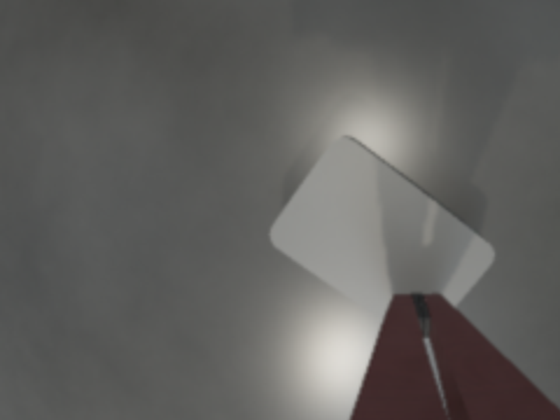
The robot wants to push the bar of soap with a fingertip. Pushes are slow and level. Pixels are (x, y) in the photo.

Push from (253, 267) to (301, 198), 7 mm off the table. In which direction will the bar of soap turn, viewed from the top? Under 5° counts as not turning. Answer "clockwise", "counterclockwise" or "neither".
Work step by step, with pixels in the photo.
In the photo, it goes mostly up.
The center of mass is at (383, 238).
The push's line passes left of the center of mass.
Pushing up, left of the center of mass, turns it clockwise.
Answer: clockwise
